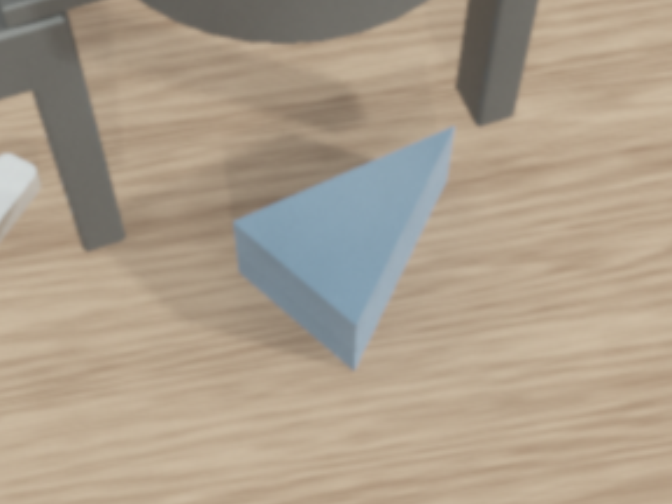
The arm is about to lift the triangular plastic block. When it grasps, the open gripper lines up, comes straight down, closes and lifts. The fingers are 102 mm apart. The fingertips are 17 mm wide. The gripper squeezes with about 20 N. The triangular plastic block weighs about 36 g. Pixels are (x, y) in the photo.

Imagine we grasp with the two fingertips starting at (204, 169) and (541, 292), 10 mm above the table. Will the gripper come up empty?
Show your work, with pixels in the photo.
Way in: clear.
The fingers overlap it by 18 mm from their tips.
Width at the pads: 29 mm
Once gripped, the pads press on it about 20° from head-on.
Weight: about 36 g
Center of mass: (348, 247), 9 mm horizontally from the middle of where it's gripped
The pads can hold that.
Answer: No
